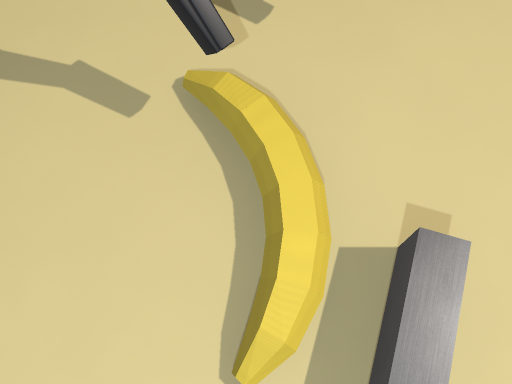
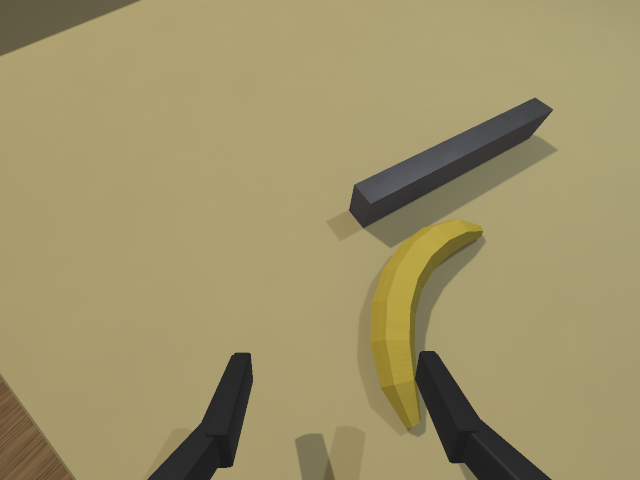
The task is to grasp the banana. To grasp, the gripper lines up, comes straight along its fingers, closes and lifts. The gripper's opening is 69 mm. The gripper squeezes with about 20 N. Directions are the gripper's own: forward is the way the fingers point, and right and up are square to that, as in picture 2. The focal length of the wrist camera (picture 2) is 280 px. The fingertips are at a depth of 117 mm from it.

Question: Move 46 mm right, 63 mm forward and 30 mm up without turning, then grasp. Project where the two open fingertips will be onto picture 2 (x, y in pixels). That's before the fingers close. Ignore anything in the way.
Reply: (347, 244) and (462, 244)

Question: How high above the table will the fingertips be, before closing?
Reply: 29 mm

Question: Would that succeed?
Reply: No
